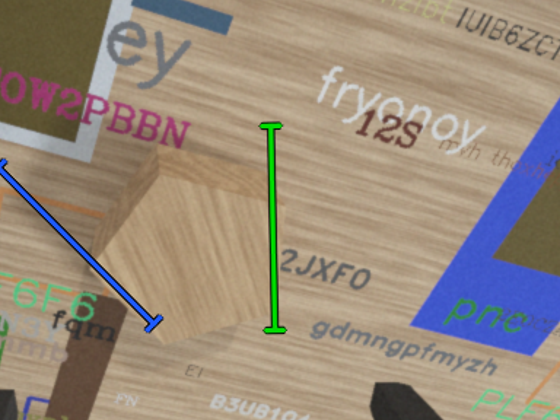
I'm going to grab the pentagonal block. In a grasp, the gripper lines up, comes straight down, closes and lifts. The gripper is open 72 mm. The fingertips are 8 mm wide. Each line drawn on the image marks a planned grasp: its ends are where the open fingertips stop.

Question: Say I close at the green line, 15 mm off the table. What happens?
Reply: It's held firmly, and lifts cleanly.
